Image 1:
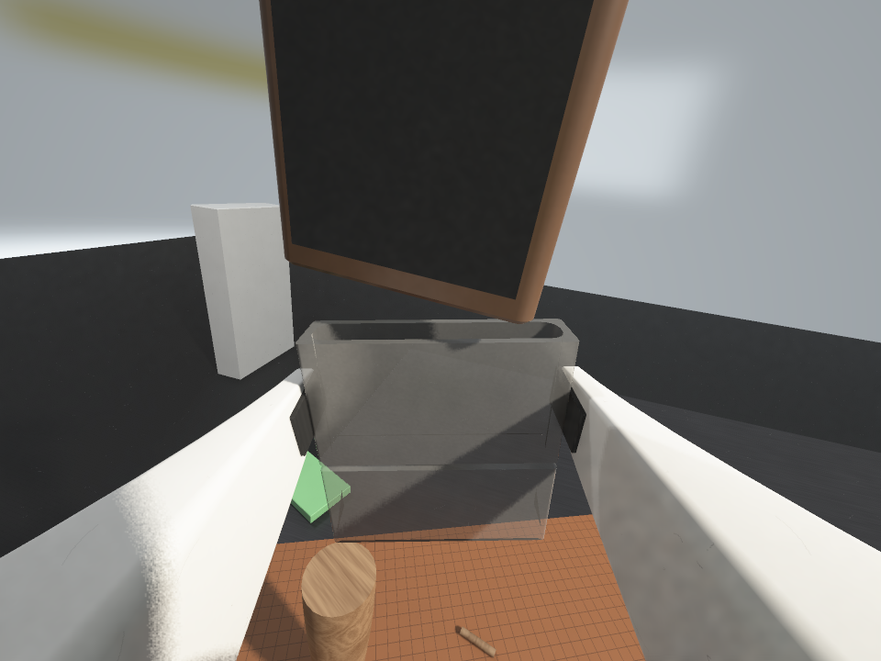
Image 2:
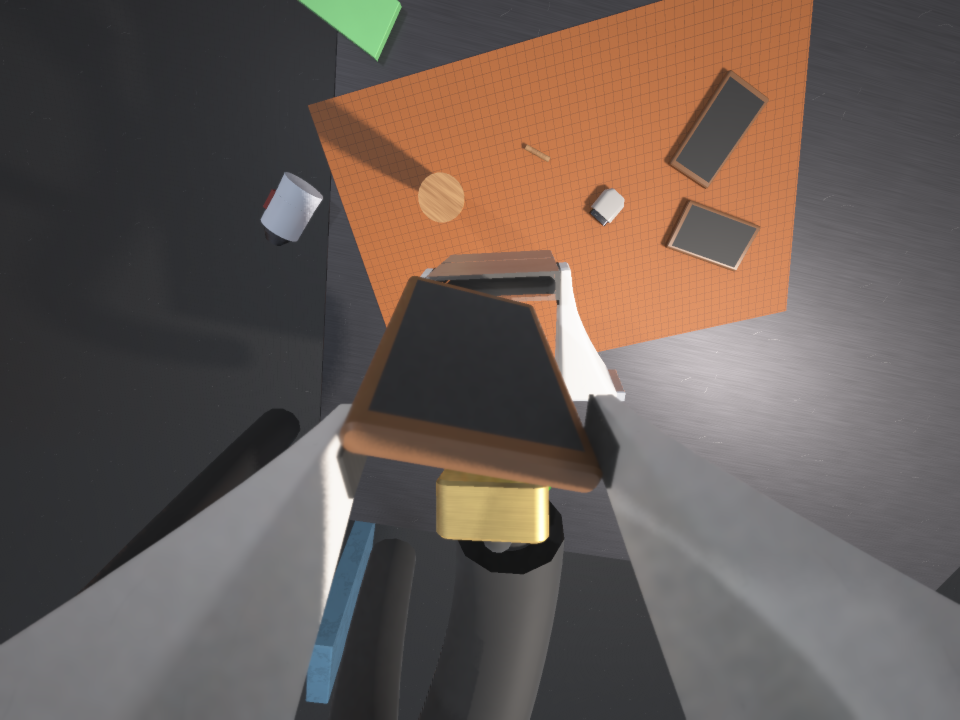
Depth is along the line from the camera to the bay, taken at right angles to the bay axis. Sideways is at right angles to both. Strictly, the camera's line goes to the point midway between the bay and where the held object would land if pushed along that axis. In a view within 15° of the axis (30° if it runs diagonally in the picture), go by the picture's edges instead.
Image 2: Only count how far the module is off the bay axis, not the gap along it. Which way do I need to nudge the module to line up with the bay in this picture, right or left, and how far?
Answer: Right, 6.0 mm

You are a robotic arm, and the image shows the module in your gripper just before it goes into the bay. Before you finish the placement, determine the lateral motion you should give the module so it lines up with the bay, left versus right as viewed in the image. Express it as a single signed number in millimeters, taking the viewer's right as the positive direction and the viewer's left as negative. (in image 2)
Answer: +6.0 mm

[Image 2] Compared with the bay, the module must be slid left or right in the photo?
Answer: Right

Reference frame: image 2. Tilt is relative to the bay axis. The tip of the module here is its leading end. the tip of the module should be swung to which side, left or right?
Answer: right

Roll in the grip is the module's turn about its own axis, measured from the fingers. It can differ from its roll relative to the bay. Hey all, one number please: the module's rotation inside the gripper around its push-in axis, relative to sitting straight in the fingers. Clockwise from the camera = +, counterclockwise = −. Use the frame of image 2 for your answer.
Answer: 17°

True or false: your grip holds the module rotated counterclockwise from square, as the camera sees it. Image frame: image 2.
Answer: False

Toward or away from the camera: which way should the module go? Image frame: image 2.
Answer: Toward the camera

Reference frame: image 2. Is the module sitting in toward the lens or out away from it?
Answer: out

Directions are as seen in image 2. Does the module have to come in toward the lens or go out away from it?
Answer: in

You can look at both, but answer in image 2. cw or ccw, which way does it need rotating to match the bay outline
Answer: ccw

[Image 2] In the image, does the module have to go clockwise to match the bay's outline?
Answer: No.

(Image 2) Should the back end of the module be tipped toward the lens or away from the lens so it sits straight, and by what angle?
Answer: Toward the lens, 2°

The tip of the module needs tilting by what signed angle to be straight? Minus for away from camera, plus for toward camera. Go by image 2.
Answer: -2°
